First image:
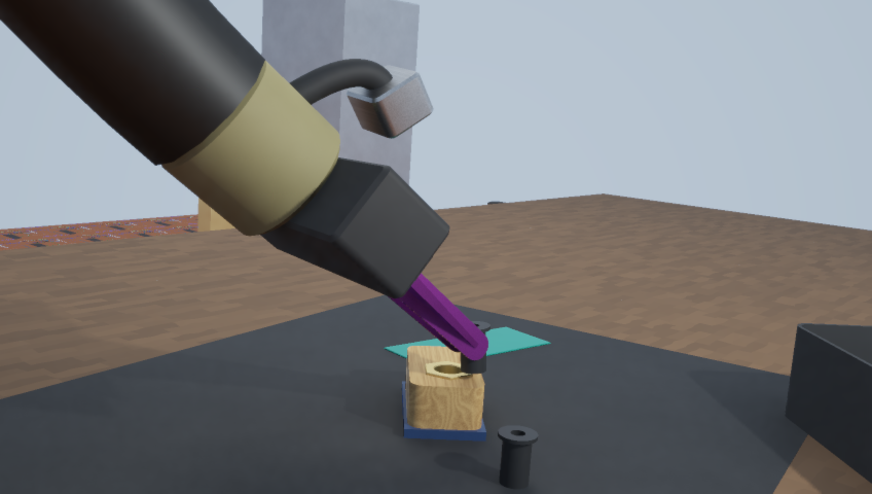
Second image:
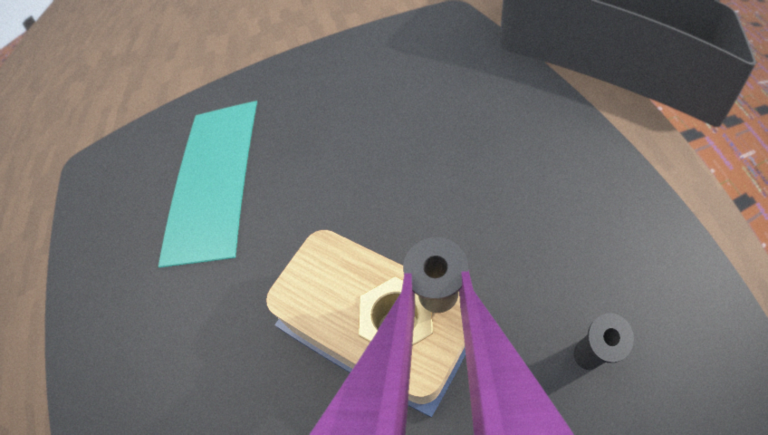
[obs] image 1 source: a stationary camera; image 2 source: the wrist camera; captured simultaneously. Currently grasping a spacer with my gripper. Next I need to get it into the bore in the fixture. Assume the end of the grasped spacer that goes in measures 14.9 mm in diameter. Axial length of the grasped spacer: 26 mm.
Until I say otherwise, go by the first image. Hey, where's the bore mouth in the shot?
(448, 368)
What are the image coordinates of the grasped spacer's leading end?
(473, 370)
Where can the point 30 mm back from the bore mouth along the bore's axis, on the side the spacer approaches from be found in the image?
(452, 319)
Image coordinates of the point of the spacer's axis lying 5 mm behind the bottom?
(473, 361)
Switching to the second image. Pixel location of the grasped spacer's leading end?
(438, 293)
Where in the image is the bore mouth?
(395, 313)
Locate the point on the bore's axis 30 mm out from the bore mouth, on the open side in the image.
(386, 281)
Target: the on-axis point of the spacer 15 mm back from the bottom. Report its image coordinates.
(436, 279)
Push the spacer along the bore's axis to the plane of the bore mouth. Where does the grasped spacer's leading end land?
(438, 297)
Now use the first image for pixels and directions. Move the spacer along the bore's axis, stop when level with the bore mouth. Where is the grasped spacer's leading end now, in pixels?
(473, 376)
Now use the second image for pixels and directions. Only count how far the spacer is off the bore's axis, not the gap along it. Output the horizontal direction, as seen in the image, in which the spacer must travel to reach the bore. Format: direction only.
left
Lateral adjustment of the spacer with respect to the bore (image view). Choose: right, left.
Left
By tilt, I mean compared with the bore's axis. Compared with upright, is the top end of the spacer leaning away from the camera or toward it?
toward
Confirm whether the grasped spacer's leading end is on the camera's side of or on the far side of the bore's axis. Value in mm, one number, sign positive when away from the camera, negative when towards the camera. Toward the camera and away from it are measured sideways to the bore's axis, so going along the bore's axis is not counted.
4.9
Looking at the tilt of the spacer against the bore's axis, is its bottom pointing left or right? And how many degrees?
3.0 degrees right
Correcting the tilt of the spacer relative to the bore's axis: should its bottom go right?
No
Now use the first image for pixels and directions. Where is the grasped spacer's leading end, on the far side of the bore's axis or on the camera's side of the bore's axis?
Camera's side
